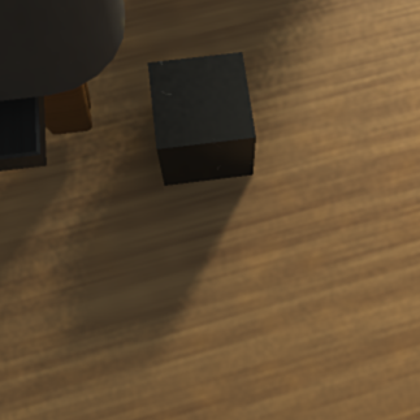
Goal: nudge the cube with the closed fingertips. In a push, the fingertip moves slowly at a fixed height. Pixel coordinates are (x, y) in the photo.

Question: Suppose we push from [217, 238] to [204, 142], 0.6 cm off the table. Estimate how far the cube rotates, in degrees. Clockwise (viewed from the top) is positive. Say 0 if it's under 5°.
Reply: 0
